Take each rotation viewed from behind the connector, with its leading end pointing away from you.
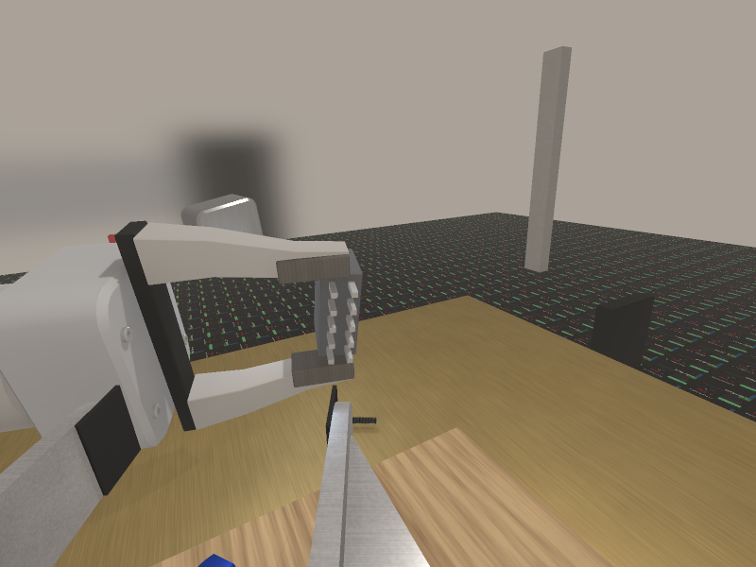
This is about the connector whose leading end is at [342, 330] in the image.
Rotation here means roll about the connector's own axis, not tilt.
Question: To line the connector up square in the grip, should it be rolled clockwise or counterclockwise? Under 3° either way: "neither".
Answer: Clockwise
